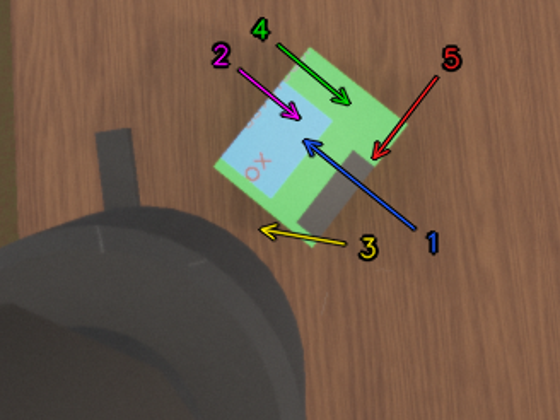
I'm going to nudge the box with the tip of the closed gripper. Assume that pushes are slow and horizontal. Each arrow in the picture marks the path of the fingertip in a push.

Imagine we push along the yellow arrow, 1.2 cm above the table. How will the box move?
It slides, and turns clockwise by about 25° (seen from above).
